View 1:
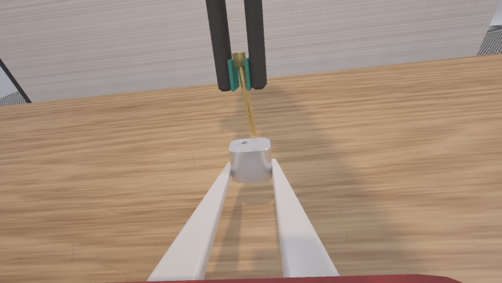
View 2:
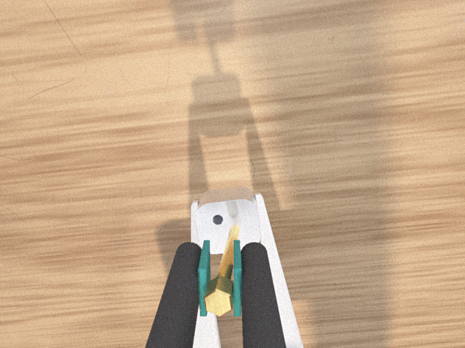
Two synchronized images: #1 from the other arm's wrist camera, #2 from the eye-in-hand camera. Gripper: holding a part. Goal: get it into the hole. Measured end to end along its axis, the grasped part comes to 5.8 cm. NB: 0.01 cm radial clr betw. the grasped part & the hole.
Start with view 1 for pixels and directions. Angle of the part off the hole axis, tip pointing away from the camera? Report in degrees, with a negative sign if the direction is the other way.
-1

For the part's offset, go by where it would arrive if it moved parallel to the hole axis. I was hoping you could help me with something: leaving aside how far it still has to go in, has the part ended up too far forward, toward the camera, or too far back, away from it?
forward

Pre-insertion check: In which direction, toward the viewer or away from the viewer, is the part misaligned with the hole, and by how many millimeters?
Toward the viewer, 4.1 mm

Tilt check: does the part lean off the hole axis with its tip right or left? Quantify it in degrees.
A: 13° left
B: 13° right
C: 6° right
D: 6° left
C

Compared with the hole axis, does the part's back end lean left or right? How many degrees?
6° left
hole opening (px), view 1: x=244, y=142
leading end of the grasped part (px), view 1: x=253, y=135
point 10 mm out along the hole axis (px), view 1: x=243, y=130
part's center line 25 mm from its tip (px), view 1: x=247, y=102
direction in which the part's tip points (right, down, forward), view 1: [0.17, 0.93, 0.33]
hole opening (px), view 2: x=217, y=219
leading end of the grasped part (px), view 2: x=235, y=229
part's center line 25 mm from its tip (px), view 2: x=229, y=253
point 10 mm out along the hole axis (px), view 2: x=216, y=227
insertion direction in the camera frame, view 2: [0.00, -0.22, 0.98]
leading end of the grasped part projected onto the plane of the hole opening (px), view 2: x=235, y=224
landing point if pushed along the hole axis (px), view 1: x=254, y=143
